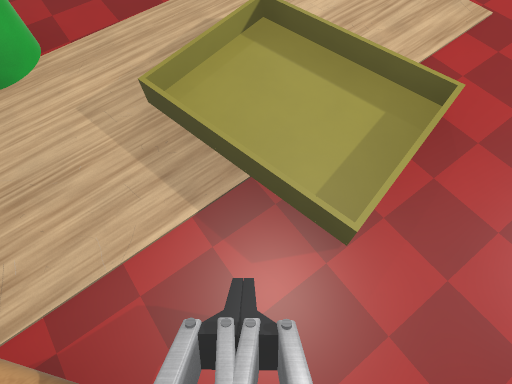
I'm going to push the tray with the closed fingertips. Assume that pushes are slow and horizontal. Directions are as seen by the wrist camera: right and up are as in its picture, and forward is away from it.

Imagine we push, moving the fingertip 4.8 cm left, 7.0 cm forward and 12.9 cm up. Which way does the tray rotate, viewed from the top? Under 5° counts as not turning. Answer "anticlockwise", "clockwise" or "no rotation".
clockwise
